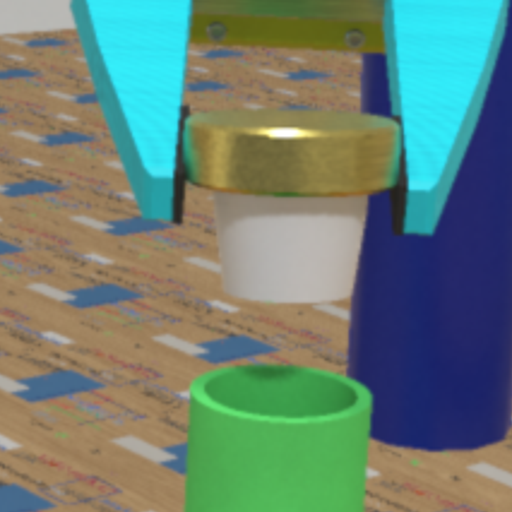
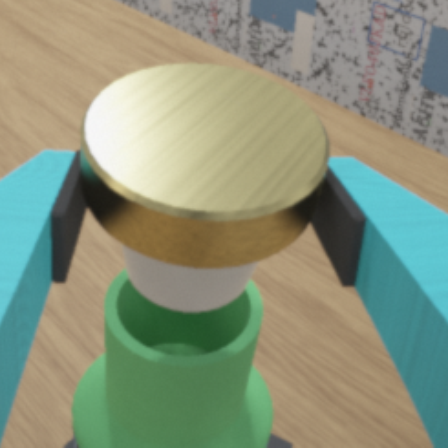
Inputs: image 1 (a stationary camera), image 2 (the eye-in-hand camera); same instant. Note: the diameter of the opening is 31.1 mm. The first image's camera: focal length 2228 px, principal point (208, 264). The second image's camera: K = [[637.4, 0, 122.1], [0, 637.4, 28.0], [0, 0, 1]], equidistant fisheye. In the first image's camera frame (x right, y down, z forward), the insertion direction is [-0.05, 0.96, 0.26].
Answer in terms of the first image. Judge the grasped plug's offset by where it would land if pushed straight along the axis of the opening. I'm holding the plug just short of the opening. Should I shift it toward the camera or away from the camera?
I should shift it toward the camera.
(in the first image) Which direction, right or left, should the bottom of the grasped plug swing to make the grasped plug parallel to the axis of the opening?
Left
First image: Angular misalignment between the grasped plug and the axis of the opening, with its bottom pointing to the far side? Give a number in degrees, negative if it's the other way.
-5
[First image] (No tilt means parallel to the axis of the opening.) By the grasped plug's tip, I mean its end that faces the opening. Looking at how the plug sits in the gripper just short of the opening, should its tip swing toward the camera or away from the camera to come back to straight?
Its tip should swing 5° away from the camera.
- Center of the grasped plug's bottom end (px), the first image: (287, 291)
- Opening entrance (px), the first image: (280, 392)
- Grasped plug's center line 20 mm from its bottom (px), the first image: (290, 193)
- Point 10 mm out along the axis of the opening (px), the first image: (283, 344)
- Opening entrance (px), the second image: (184, 304)
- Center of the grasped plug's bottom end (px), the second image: (188, 261)
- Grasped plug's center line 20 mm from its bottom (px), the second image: (198, 190)
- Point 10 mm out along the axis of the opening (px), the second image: (186, 274)
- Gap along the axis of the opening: 19.6 mm
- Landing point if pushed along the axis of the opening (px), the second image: (183, 323)
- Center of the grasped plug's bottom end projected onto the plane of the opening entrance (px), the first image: (281, 383)
